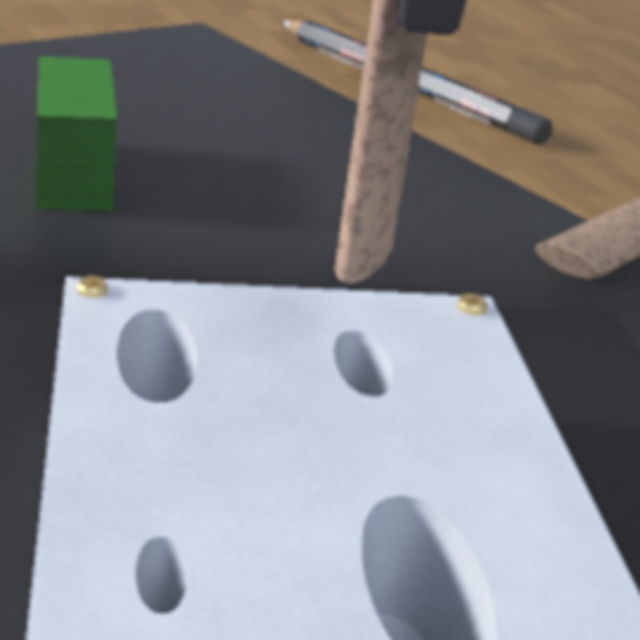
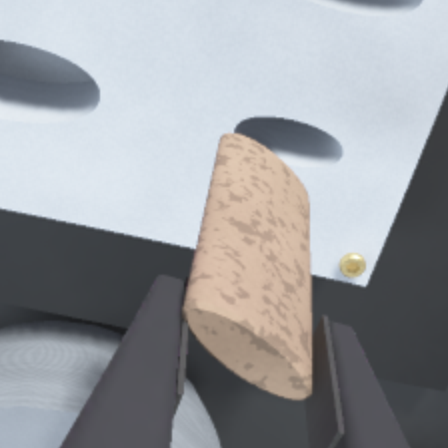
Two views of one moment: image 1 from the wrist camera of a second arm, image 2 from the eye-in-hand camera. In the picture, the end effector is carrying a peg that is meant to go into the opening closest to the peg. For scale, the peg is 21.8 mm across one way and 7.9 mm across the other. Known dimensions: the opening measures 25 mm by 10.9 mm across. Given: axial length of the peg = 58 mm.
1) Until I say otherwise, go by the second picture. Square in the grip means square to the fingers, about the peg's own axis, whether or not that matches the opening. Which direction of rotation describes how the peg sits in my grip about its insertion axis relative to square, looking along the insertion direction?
Clockwise
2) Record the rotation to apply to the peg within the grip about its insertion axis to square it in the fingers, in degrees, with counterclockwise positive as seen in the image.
+22.5°
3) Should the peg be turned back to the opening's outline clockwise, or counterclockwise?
counterclockwise
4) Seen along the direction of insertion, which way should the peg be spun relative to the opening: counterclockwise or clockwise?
It should be spun counterclockwise.
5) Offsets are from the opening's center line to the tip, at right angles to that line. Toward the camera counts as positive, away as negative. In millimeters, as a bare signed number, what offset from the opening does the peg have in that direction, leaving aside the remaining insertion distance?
7
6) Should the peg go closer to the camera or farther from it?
Farther
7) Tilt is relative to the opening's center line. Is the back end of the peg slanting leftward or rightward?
It slants leftward.
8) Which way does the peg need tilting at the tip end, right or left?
Left
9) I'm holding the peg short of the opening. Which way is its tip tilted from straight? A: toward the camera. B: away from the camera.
B
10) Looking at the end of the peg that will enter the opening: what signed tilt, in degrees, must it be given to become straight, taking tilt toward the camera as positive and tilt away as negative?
2.0°
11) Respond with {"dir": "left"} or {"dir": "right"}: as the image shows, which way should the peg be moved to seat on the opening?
{"dir": "right"}
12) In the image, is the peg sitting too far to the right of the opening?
No
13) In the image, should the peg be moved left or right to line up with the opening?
Right
